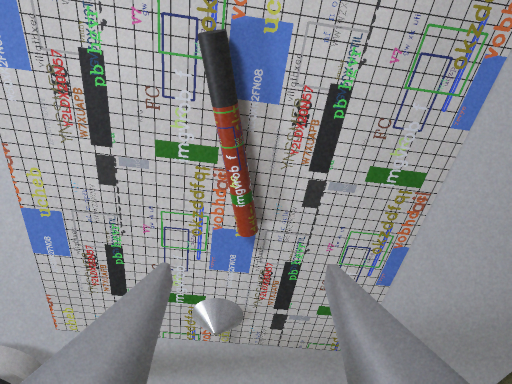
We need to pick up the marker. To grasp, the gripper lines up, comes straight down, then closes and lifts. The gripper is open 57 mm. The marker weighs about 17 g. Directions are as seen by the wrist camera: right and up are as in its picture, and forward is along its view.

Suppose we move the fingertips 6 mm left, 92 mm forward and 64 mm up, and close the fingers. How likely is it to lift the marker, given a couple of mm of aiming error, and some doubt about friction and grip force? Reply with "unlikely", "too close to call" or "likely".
too close to call
